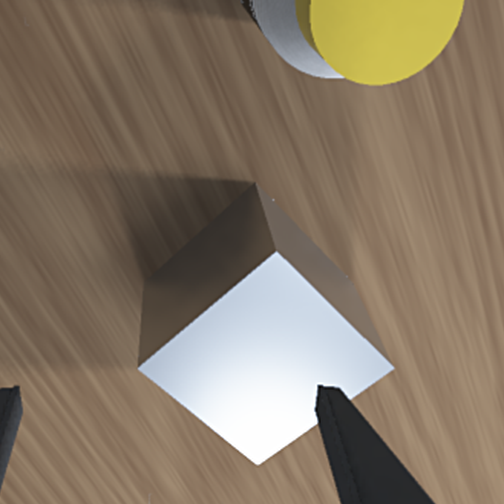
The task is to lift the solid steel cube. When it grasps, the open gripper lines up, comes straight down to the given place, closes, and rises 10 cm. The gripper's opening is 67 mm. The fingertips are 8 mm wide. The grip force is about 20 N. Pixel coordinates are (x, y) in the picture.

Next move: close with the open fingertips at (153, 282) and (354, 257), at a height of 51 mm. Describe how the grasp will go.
It slips out as the fingers close.
